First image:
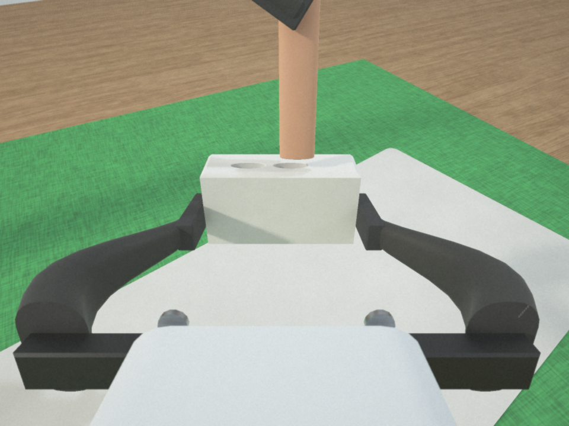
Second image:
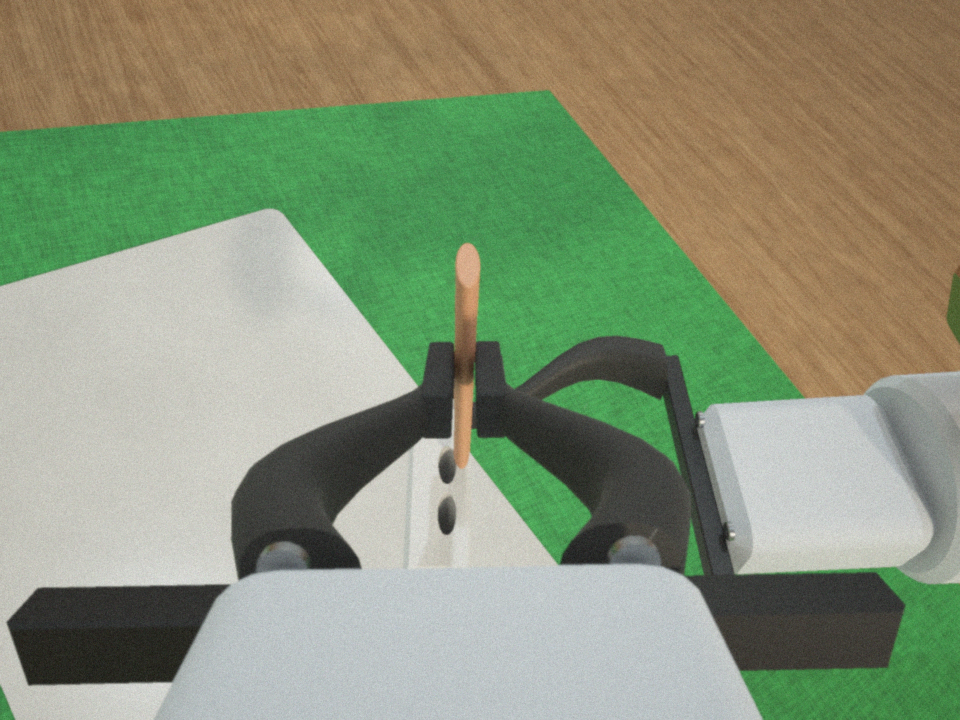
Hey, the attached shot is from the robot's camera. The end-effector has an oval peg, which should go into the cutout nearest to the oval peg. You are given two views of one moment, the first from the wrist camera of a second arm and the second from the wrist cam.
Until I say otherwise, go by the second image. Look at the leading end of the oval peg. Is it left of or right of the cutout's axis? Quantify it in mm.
3.5 mm right

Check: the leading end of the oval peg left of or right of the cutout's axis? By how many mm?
3.5 mm right

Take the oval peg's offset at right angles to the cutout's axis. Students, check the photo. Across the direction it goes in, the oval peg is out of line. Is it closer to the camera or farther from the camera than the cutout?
Farther

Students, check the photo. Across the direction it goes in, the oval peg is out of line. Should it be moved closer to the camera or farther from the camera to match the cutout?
Closer

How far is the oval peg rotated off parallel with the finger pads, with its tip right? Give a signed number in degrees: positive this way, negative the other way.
-2

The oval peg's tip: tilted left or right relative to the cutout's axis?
right

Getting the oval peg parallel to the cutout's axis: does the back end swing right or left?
right

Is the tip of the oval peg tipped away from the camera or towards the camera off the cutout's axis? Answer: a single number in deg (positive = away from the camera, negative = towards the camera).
0

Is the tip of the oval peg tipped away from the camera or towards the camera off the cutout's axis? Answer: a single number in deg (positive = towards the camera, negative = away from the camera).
0
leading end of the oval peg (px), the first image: (297, 157)
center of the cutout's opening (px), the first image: (290, 165)
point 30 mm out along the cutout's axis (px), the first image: (291, 73)
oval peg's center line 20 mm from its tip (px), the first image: (297, 94)
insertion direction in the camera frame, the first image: [0.00, 0.85, 0.52]
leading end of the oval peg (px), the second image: (461, 450)
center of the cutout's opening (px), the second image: (447, 464)
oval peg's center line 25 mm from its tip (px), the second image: (463, 402)
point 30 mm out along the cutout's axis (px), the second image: (452, 407)
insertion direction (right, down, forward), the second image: [-0.09, 0.59, 0.80]
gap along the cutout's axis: 4.4 mm
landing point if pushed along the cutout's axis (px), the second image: (460, 458)
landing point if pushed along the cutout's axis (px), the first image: (296, 169)

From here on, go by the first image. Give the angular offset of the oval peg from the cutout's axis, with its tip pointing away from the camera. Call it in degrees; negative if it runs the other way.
-3

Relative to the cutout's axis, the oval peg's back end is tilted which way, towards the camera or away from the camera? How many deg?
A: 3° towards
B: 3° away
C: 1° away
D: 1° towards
B
